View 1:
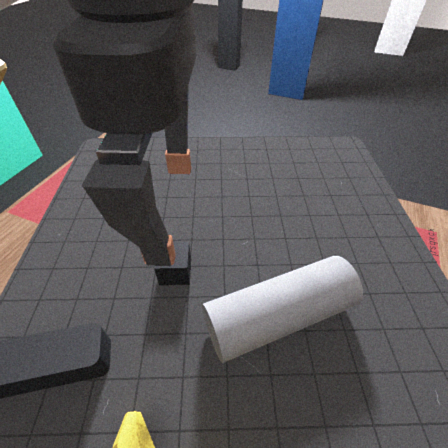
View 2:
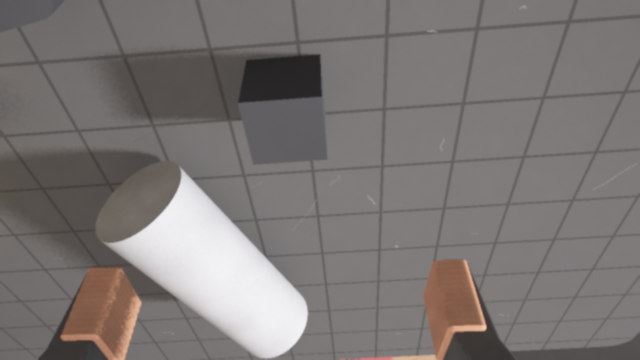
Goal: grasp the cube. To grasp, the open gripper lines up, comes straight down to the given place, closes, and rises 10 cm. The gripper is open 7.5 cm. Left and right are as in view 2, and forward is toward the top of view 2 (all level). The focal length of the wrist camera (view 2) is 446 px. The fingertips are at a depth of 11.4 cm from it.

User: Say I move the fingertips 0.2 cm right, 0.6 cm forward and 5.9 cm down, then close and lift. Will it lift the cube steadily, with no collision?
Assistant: Yes
